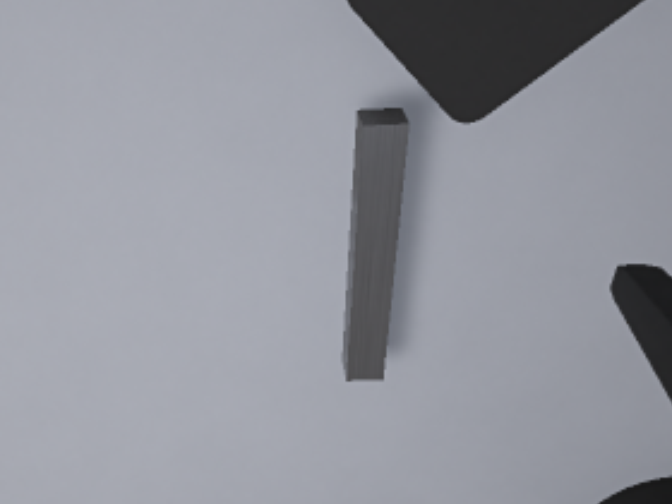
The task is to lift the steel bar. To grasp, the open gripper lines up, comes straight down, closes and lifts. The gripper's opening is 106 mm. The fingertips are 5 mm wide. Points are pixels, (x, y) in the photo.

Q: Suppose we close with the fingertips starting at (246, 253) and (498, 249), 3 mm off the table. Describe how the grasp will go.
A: It's held firmly, and lifts cleanly.
